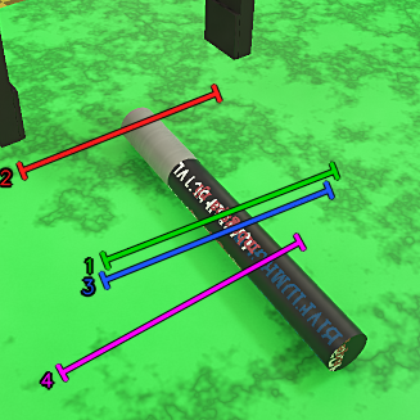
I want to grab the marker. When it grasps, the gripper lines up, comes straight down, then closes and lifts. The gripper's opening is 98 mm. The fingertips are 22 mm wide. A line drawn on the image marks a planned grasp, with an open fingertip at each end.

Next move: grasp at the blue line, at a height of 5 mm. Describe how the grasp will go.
It's held firmly, and lifts cleanly.
